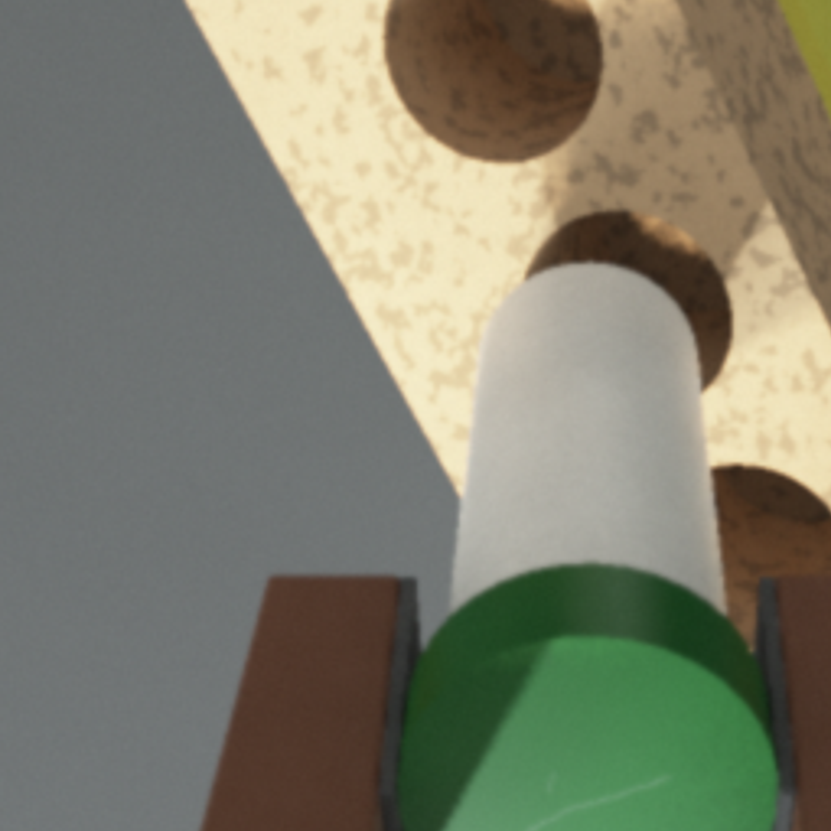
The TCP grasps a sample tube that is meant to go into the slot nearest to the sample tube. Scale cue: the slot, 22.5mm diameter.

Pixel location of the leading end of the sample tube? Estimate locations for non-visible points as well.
(587, 361)
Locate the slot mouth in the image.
(625, 316)
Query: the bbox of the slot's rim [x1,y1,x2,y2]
[520, 210, 733, 418]
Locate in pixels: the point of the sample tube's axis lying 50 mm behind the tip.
(587, 643)
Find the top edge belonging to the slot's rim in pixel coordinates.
(626, 210)
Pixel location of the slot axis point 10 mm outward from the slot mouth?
(598, 354)
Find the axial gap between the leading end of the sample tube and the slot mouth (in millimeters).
12 mm
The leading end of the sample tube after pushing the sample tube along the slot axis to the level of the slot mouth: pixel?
(619, 317)
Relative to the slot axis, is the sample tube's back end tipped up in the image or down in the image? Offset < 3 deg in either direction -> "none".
none
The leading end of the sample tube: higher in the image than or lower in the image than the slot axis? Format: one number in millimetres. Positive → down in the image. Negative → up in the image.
0
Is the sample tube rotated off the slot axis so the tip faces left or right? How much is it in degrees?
Left, 16 deg
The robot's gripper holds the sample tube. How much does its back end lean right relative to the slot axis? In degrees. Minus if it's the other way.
16
